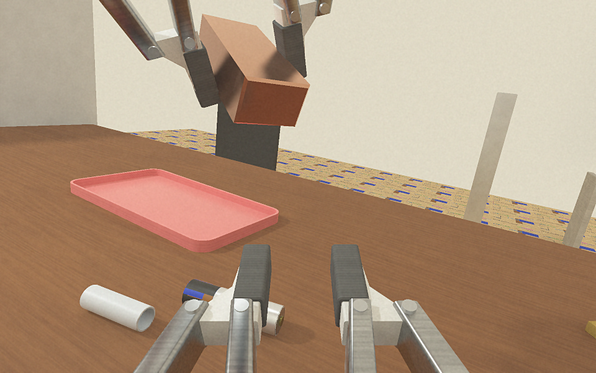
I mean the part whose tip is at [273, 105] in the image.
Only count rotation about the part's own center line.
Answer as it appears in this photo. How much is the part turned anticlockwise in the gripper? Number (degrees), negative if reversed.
-25
